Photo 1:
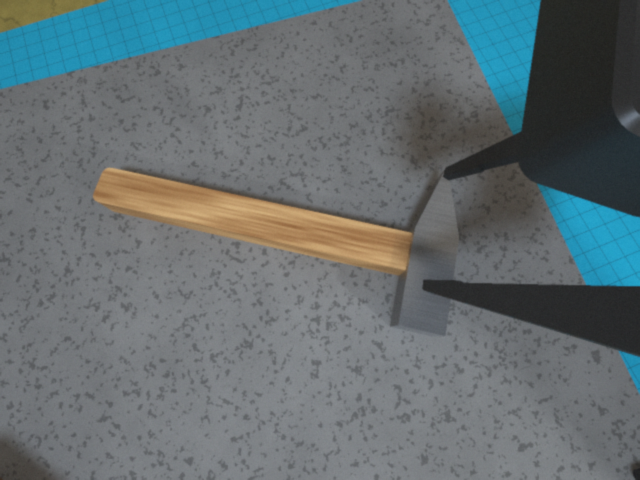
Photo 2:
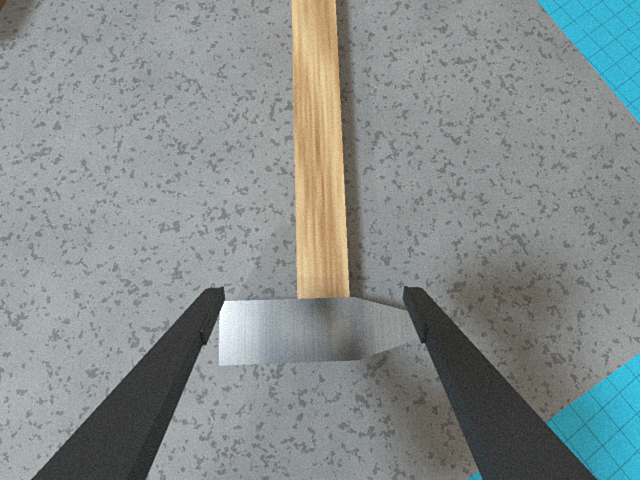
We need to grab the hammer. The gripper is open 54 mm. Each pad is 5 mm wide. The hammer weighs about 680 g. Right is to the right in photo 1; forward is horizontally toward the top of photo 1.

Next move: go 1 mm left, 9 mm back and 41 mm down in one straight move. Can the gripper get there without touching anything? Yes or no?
Yes
